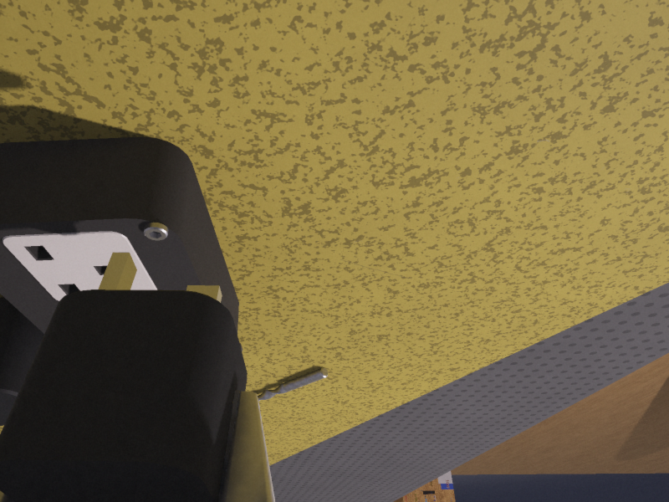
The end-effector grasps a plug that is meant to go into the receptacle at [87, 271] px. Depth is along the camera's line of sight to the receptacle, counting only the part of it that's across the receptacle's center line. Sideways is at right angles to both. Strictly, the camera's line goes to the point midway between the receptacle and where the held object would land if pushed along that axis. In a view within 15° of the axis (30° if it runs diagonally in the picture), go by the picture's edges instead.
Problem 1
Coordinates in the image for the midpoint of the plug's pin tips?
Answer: (175, 288)

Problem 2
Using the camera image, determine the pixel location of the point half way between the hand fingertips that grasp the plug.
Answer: (152, 393)

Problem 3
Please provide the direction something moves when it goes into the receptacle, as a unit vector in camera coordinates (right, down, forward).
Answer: [-0.05, -0.84, 0.54]

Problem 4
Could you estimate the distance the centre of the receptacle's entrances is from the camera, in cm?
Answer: 18.4 cm

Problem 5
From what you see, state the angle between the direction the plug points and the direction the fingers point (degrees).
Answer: 0°

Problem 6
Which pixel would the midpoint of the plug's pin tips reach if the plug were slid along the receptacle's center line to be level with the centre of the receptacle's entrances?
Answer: (184, 222)

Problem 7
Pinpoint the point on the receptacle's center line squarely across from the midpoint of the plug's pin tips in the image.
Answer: (73, 333)

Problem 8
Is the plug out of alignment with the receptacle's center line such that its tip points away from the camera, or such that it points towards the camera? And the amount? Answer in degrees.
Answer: away, 7°

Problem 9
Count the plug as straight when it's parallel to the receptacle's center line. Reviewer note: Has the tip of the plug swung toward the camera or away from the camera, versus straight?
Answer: The tip has swung 7° away from the camera.

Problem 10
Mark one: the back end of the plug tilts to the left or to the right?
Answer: left

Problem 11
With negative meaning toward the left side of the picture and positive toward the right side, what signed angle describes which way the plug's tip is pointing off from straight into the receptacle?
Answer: +7°

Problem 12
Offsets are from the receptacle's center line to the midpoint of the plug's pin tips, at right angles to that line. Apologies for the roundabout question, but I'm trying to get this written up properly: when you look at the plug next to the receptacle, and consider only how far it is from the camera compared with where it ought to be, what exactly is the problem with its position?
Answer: It's too close to the camera
